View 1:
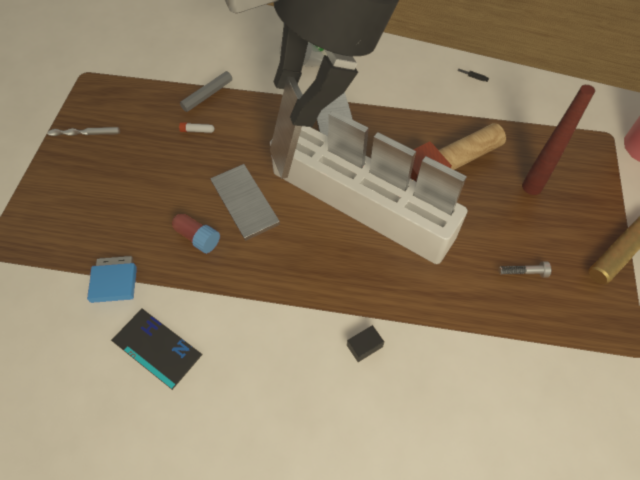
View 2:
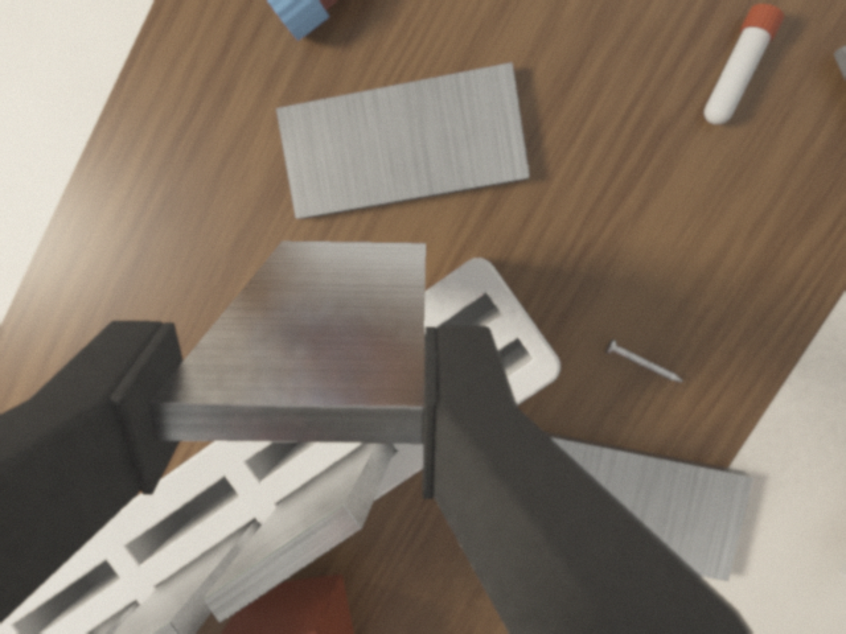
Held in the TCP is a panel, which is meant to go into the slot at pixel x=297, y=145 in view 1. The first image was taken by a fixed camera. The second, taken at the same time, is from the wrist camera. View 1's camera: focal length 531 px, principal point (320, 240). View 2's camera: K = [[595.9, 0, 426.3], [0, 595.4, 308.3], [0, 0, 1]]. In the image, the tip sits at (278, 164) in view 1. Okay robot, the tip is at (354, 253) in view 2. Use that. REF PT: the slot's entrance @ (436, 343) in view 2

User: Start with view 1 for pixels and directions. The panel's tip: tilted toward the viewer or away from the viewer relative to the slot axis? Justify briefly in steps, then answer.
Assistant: If it were straight, the panel would be seen about 39° from end-on
It's seen about 49° from end-on
Its back end leans 49 - 39 = 10° away from the viewer, so its tip points toward the viewer
Answer: Toward
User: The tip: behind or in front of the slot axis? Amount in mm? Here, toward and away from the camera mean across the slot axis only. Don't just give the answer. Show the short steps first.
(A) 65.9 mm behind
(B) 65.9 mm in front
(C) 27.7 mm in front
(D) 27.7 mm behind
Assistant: Tip at (278, 164), slot at (297, 145)
Gap along the axis ≈ 8.1 mm
Pushed straight in, it lands at (279, 169)
Its miss has a component of 22.2 px toward the viewer
Scale that way ≈ 0.8 px/mm
Offset = 22.2 / 0.8 = 27.7 mm
Answer: C
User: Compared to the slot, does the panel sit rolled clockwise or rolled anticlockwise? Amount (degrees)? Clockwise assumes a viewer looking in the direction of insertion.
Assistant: 37° clockwise
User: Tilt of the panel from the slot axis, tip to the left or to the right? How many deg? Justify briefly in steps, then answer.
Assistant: Tip at (278, 164)
50 mm back along its center line: (289, 122)
If it were straight, that would be at (274, 128)
The difference has a component of 15.3 px to the right
At about 1.14 px/mm, that's 15.3 / 1.14 = 13.4 mm
Its back end leans asin(13.4 / 50) = 16° that way, so its tip points to the left
Answer: 16° left
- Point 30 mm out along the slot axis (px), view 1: (295, 124)
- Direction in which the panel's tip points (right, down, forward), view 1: [-0.25, 0.63, 0.73]
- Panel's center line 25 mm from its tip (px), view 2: (342, 284)
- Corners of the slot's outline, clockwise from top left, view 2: (372, 372), (486, 292), (502, 314), (388, 393)
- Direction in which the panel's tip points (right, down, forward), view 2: [0.00, -0.38, 0.92]
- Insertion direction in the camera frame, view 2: [0.08, -0.09, 0.99]
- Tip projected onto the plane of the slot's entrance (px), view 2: (359, 253)
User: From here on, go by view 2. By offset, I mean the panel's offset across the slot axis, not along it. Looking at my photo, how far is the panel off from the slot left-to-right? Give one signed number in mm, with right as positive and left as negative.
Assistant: -22.1 mm
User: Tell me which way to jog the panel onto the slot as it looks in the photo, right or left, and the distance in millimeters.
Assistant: Right, 22.1 millimeters
